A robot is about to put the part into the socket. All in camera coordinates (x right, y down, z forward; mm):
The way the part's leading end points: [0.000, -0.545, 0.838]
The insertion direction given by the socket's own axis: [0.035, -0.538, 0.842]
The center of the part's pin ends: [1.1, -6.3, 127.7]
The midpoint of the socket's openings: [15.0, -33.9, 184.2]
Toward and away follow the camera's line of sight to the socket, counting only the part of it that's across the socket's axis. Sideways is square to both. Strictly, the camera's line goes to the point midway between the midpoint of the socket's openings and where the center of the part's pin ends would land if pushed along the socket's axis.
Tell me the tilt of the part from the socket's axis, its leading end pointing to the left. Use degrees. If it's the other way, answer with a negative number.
+2.0
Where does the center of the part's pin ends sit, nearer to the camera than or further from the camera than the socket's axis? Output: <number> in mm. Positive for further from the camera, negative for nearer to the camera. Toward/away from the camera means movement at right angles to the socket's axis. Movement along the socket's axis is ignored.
-7.7
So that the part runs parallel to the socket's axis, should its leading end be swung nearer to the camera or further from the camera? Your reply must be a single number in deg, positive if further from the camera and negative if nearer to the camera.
+0.5
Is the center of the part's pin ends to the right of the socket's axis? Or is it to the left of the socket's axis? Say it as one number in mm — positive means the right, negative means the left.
-11.3
